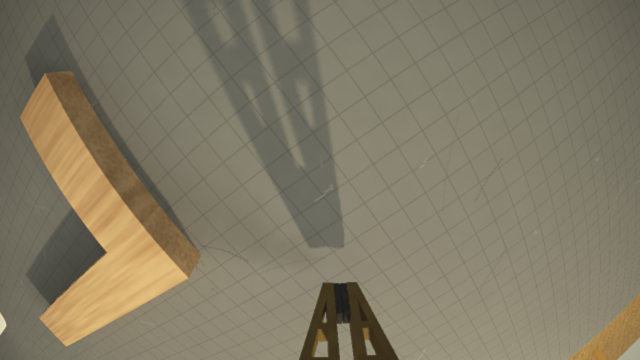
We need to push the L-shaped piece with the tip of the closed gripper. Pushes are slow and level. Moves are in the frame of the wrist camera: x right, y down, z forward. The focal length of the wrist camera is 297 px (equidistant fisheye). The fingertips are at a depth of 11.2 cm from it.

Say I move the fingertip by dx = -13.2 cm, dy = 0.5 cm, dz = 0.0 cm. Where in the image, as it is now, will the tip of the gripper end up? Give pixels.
(78, 273)

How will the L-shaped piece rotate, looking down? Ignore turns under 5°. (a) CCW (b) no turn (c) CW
b
